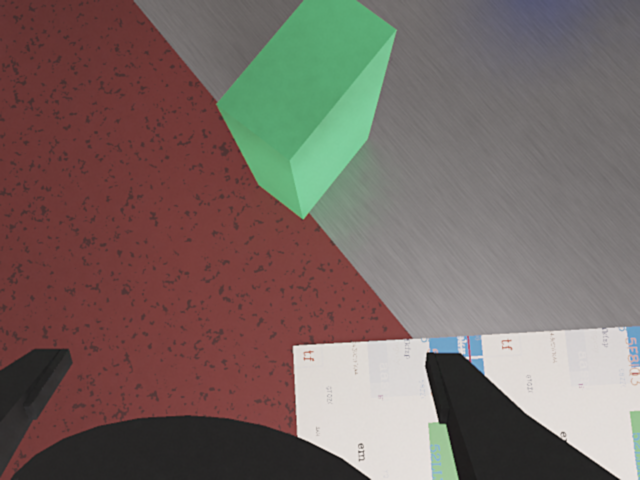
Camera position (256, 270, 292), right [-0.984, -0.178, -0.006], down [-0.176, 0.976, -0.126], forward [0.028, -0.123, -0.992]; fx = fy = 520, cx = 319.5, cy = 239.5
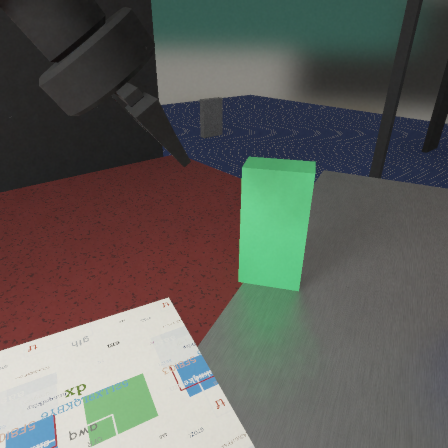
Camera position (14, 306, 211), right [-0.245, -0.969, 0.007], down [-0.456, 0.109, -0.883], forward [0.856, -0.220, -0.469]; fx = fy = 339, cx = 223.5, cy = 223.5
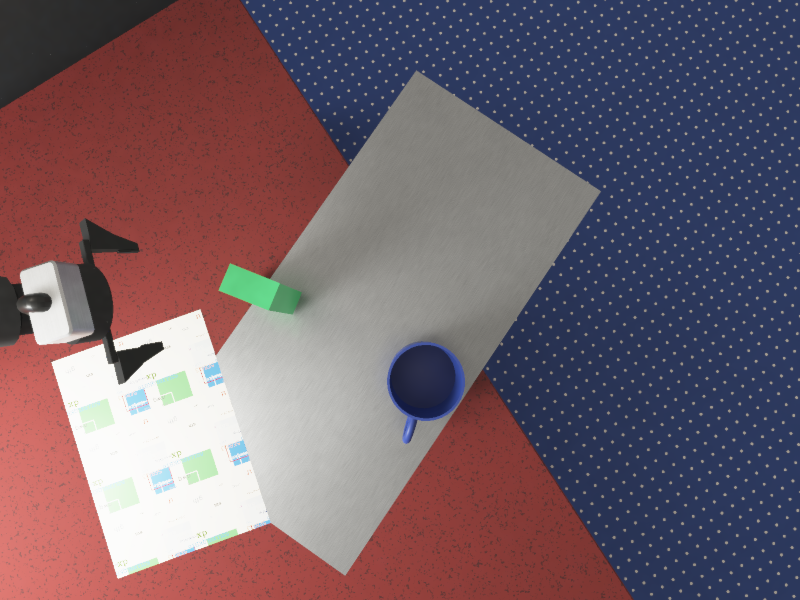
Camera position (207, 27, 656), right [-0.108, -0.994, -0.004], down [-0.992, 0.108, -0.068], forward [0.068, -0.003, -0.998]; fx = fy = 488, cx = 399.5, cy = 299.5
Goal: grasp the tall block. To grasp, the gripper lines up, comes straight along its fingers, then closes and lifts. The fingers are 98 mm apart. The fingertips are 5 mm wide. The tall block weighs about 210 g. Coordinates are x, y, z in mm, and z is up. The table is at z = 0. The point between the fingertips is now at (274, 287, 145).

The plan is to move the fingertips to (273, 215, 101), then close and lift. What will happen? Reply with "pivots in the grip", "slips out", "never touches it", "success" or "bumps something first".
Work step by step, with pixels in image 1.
Open fingertips: (173, 151) and (433, 153)
Their height above the table: 101 mm
Way in: clear.
The fingers overlap it by 17 mm from their tips.
They meet a corner or a slope.
That's too steep for friction to hold.
Answer: slips out
